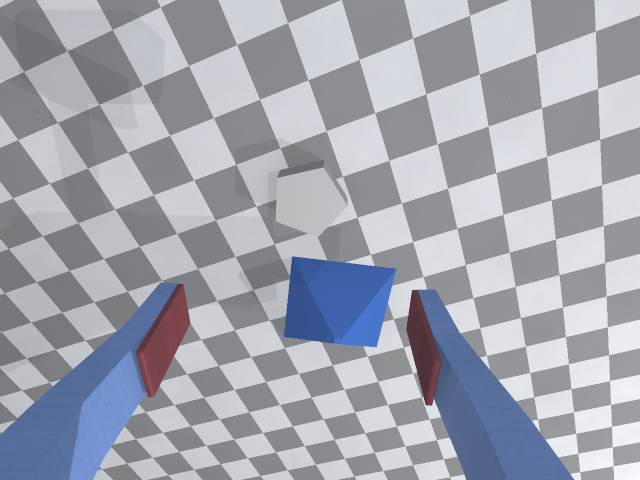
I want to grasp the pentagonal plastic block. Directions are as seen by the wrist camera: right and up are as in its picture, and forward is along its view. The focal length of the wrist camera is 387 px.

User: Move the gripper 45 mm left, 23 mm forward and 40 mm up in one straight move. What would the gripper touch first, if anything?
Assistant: Nothing

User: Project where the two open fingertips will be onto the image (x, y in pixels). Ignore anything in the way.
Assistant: [99, 200] and [288, 204]

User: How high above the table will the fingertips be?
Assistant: 30 mm

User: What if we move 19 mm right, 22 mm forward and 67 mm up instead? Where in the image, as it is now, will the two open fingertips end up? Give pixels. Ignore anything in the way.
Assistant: [251, 135] and [443, 139]

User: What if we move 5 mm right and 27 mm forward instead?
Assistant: [219, 293] and [405, 298]

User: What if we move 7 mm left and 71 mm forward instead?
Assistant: [219, 282] and [366, 286]

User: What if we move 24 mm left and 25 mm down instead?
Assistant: [121, 373] and [341, 380]

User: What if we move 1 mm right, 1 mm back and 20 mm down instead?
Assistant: [190, 359] and [412, 366]

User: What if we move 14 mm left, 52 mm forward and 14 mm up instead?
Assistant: [194, 258] and [355, 262]
